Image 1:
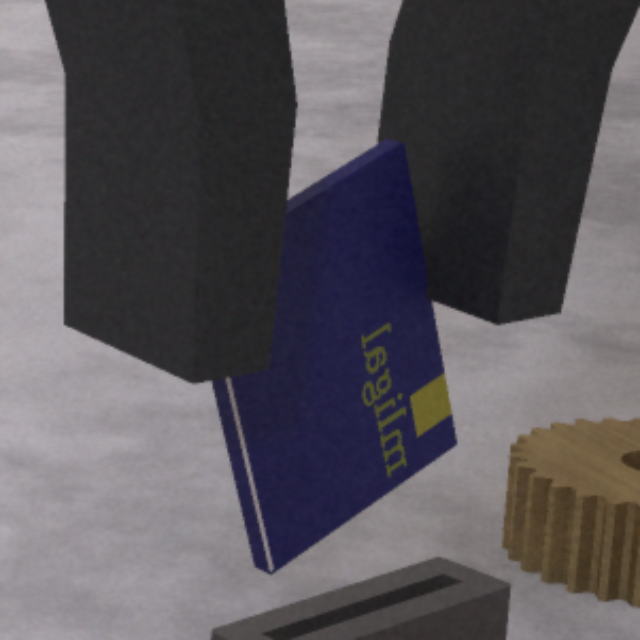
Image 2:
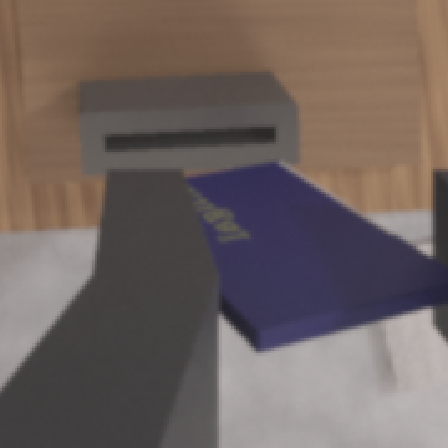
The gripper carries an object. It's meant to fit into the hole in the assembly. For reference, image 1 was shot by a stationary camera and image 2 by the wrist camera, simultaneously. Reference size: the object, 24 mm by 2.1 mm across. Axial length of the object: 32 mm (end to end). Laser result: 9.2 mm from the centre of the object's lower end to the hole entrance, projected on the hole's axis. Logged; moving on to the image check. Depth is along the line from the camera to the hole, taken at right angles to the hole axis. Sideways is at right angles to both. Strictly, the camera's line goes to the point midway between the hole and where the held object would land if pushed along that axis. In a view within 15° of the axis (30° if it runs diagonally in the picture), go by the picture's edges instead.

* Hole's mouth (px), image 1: (364, 607)
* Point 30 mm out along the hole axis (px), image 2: (234, 253)
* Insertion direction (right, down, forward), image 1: [0.00, 0.96, 0.29]
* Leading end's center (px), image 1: (358, 506)
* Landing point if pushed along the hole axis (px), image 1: (351, 600)
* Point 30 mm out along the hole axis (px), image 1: (386, 291)
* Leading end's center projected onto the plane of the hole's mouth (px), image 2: (189, 151)
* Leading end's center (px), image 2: (200, 181)
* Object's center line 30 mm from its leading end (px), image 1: (300, 221)
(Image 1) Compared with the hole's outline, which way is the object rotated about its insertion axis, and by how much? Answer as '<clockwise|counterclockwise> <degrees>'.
clockwise 3
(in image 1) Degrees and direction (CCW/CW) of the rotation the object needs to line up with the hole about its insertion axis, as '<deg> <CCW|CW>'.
3 CCW
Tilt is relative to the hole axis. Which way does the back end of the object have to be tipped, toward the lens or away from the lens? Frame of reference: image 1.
Away from the lens
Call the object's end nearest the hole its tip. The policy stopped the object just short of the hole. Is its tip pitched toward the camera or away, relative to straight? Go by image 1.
Its tip is pitched away from the camera.
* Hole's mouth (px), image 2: (190, 139)
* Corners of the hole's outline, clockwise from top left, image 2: (103, 135), (276, 126), (276, 143), (104, 152)
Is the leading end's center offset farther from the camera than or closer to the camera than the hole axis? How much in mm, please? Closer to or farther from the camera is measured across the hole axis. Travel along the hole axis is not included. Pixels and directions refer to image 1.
Farther, 1.4 mm
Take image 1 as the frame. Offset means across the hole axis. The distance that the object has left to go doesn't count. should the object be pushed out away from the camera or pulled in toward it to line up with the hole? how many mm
pulled in toward the camera, 1.4 mm
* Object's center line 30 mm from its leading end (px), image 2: (354, 304)
